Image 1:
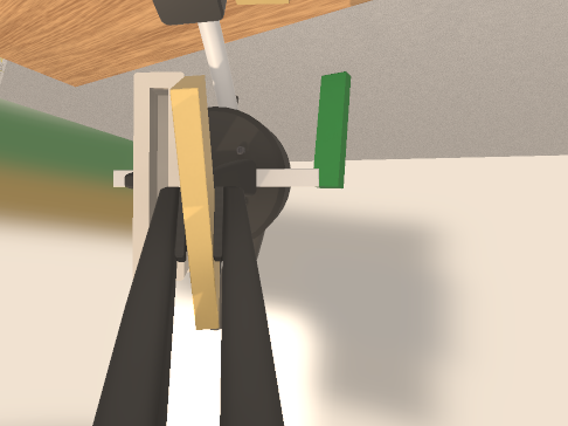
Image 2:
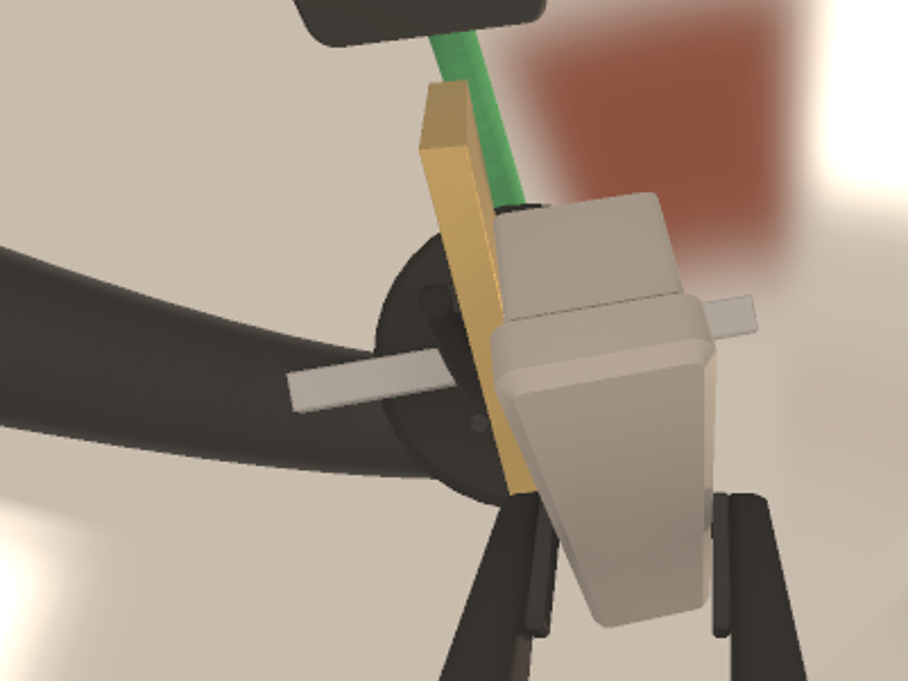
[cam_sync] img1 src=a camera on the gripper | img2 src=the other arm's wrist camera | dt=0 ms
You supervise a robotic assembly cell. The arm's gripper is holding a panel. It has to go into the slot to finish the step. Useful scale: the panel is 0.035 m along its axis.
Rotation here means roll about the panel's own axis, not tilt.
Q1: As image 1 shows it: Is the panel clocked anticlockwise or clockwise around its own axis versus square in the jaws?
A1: anticlockwise
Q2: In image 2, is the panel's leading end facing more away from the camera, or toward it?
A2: toward
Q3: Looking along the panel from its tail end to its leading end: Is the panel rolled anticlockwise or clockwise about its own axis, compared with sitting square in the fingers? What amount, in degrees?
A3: 3° anticlockwise
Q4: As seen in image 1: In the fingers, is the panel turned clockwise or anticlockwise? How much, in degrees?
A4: 3° anticlockwise
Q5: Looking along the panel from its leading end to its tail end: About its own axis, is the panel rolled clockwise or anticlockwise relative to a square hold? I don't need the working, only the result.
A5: clockwise
